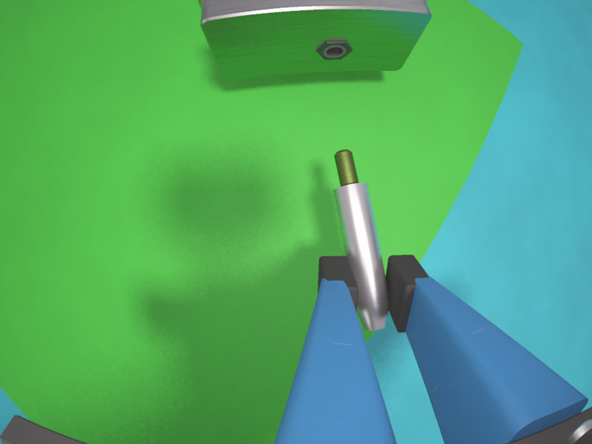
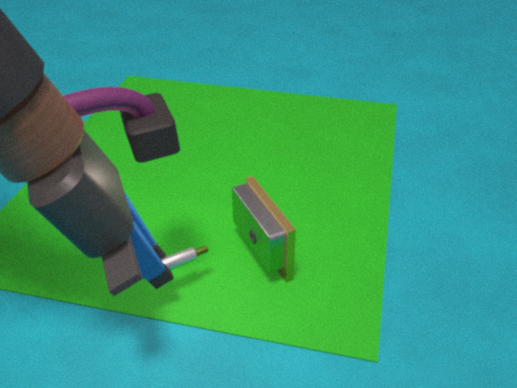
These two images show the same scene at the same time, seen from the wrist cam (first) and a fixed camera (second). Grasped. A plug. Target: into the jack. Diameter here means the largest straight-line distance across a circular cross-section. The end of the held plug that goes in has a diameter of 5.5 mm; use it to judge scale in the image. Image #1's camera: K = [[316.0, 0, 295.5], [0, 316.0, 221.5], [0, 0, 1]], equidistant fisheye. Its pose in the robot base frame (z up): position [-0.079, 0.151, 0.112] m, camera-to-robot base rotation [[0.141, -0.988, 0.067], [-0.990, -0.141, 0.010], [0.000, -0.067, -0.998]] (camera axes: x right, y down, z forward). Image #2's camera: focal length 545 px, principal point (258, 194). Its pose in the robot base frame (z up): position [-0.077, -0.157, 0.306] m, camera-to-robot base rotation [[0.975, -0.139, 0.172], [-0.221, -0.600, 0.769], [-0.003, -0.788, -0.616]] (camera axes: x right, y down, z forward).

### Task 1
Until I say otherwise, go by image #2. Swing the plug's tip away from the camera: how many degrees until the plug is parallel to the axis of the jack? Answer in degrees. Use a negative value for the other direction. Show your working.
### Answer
If it were straight, the plug would be seen about 77° from end-on
It's seen about 72° from end-on
Its rear end leans 77 - 72 = 5° closer to the camera, so its tip points farther from the camera
=> -5

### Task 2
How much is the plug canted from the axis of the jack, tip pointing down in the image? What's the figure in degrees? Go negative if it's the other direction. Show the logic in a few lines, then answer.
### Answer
Tip at (207, 248)
30 mm back along its center line: (170, 263)
If it were straight, that would be at (168, 261)
The difference has a component of 2.4 px down in the image
At about 1.38 px/mm, that's 2.4 / 1.38 = 1.7 mm
Its rear end leans asin(1.7 / 30) = 3° that way, so its tip points up in the image
=> -3

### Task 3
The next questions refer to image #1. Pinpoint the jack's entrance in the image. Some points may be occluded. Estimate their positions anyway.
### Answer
(334, 51)

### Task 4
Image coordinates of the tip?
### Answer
(342, 151)

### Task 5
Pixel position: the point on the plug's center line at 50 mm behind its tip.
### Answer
(374, 318)

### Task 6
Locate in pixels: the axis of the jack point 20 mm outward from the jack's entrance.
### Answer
(343, 103)

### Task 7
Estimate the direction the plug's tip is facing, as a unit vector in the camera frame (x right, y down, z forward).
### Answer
[-0.18, -0.98, 0.08]

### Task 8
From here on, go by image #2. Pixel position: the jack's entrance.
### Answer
(251, 236)

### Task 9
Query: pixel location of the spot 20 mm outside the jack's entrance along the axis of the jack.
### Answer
(228, 244)

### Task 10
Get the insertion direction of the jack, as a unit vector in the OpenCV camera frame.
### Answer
[0.90, -0.27, 0.34]

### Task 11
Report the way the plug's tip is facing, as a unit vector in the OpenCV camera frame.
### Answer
[0.85, -0.31, 0.42]

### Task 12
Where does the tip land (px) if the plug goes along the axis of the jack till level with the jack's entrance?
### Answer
(250, 234)

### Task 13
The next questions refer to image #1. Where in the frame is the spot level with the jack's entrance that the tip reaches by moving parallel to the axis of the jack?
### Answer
(328, 50)
